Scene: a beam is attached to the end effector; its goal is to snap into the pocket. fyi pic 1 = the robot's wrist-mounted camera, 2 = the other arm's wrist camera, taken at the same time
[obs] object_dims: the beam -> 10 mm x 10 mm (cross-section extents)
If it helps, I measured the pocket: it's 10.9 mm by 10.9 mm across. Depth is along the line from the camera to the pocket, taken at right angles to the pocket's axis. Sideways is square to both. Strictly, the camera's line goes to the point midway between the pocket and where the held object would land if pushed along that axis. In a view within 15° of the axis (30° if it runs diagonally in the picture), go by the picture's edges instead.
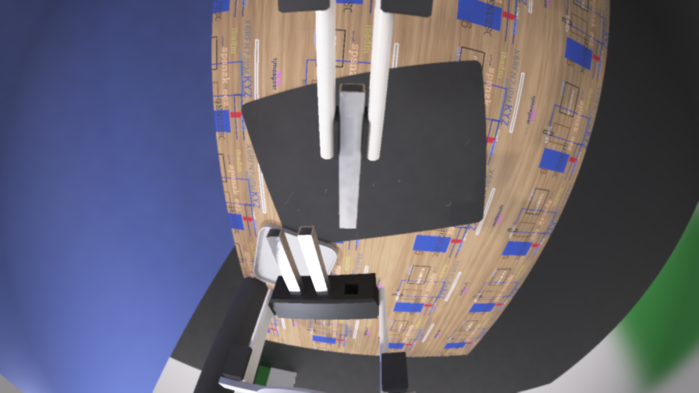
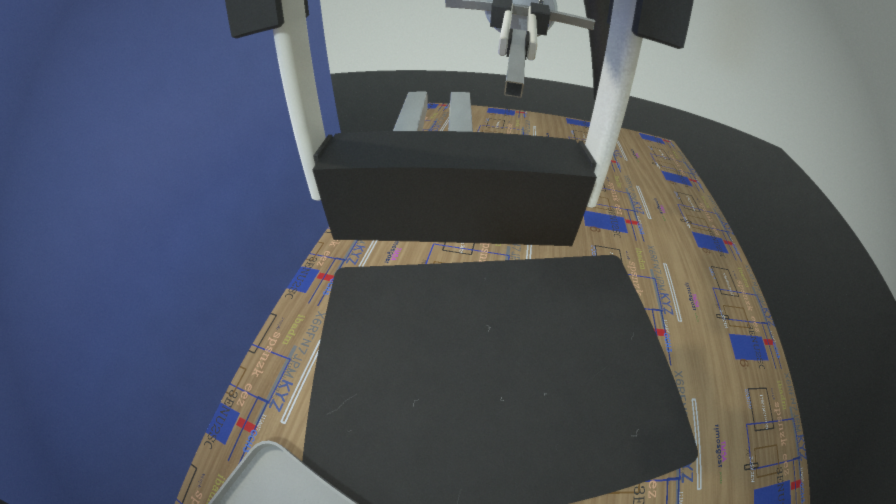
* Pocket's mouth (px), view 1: (351, 289)
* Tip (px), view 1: (348, 221)
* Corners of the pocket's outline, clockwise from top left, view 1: (345, 284), (358, 283), (358, 294), (344, 294)
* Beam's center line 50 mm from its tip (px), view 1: (350, 152)
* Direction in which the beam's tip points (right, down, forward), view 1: [-0.02, 0.71, 0.71]
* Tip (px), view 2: (513, 89)
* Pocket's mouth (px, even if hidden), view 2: (519, 161)
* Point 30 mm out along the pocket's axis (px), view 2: (509, 127)
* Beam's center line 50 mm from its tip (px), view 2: (517, 52)
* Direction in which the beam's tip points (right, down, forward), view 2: [-0.19, 0.86, -0.48]
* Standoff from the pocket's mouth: 70.4 mm
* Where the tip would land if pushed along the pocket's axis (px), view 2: (539, 150)
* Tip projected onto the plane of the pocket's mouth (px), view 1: (360, 293)
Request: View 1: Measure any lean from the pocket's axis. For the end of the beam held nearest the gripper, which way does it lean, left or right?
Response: right
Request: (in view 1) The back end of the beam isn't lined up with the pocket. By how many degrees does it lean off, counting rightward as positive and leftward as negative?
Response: +7°
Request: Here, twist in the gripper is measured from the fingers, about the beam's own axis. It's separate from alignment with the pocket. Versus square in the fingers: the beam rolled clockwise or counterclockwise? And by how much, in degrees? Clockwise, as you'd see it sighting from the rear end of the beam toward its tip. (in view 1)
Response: 0°
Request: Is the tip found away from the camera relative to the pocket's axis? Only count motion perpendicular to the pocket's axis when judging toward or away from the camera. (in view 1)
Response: No
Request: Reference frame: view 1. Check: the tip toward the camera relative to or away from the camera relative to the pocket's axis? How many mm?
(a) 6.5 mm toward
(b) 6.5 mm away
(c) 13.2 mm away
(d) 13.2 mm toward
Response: a
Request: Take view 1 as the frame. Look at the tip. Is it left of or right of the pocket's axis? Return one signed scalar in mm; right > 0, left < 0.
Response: 5.9
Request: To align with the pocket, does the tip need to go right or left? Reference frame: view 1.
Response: Left
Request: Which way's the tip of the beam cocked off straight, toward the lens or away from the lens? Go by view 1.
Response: Away
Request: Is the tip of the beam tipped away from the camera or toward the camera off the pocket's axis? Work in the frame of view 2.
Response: Away
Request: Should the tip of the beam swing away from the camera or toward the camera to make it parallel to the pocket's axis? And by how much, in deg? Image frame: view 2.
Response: Toward, 9°
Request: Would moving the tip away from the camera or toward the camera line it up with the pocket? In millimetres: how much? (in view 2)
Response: Away, 1.9 mm
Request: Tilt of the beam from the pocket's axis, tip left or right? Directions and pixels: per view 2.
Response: Left
